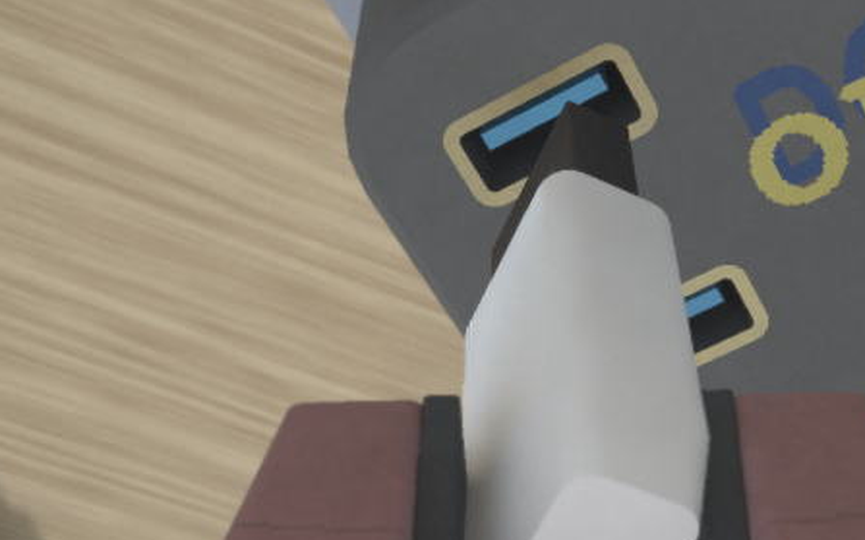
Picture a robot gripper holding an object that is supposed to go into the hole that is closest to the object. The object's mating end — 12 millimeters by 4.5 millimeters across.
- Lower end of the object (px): [558, 189]
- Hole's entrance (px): [550, 127]
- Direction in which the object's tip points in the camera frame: [-0.06, -0.63, 0.77]
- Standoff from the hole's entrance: 11.3 mm
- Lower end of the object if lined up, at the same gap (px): [555, 200]
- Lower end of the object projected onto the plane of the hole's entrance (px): [553, 117]
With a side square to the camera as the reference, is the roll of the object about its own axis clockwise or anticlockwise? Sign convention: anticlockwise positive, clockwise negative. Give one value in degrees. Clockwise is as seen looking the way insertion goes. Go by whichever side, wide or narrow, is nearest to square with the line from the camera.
-29.3
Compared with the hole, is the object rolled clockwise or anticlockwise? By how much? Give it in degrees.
Anticlockwise, 36.2°
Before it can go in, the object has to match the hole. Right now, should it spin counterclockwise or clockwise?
clockwise
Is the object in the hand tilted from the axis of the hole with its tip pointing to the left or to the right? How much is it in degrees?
0.0°
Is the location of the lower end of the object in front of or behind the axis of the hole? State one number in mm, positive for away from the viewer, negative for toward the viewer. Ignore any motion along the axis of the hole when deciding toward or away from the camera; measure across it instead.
-0.7
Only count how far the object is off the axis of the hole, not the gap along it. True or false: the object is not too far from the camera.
True
